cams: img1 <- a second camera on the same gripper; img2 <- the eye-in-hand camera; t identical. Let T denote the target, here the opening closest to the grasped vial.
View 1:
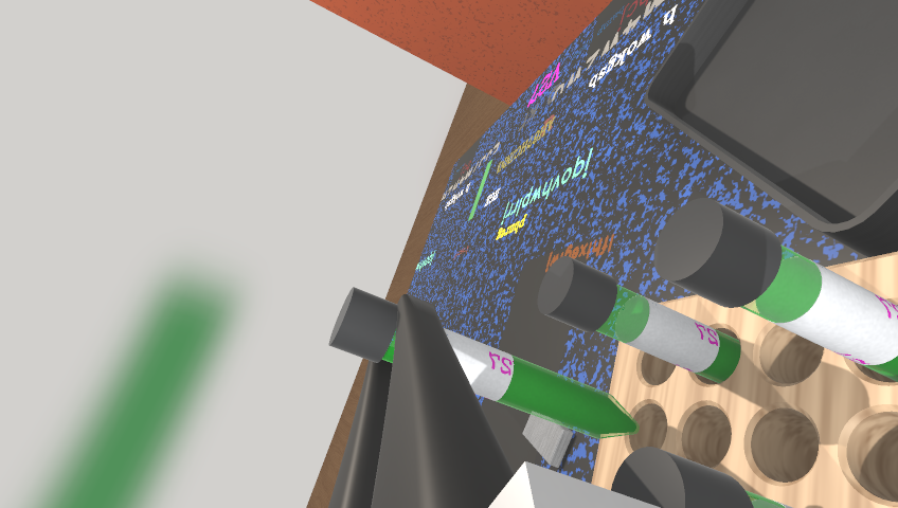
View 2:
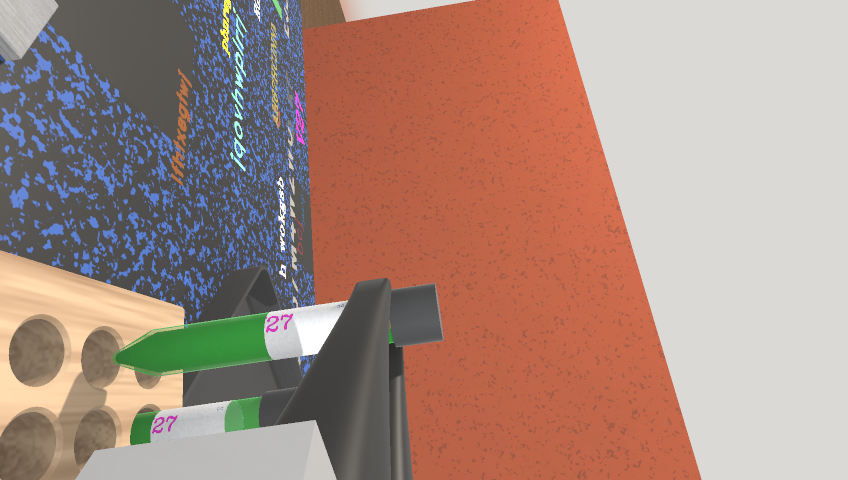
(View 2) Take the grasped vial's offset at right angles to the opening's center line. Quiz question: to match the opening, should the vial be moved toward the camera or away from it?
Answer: Away from it

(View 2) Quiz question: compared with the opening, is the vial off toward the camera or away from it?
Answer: Toward it
